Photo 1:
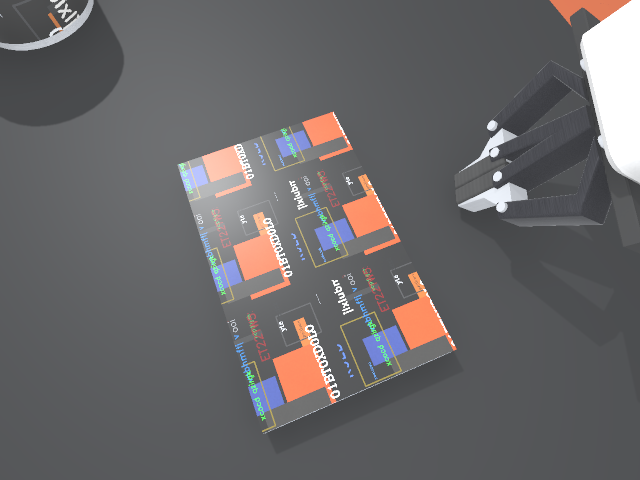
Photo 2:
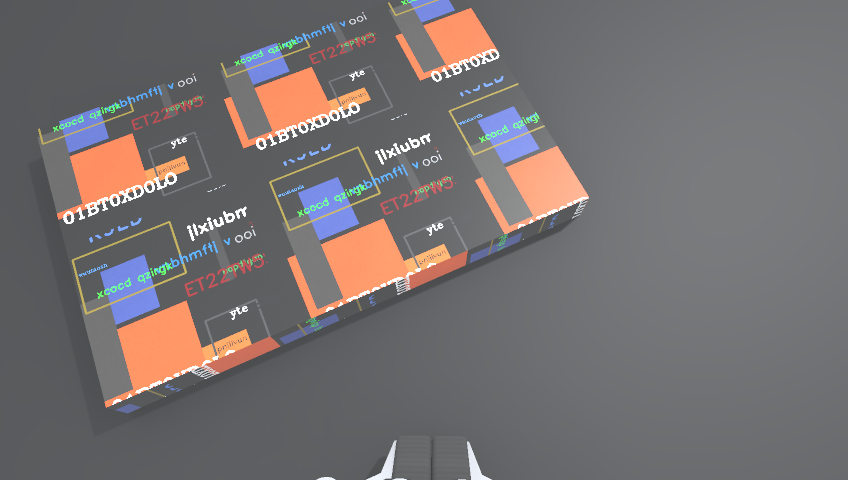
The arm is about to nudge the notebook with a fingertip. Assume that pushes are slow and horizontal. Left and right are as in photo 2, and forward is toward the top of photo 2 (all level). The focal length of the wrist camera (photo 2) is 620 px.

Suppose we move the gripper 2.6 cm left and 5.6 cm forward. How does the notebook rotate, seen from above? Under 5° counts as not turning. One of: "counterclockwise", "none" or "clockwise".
none
